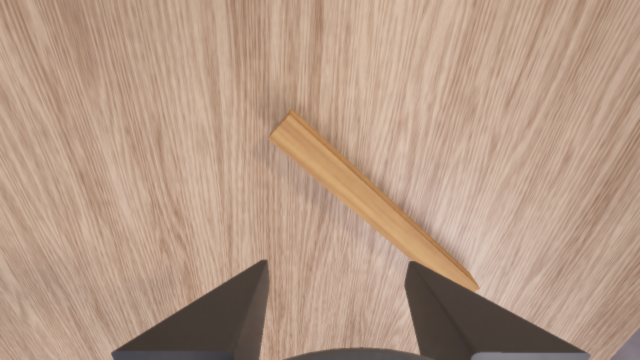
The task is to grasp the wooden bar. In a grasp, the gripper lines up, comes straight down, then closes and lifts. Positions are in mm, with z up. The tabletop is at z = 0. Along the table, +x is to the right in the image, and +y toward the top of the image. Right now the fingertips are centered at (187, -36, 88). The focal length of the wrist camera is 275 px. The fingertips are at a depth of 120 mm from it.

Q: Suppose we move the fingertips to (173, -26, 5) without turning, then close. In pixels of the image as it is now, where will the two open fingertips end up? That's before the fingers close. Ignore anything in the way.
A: (265, 170) and (353, 172)

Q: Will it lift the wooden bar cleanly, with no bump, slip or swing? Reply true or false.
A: false

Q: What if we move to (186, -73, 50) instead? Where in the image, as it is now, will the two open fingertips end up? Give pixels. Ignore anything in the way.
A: (281, 271) and (378, 271)
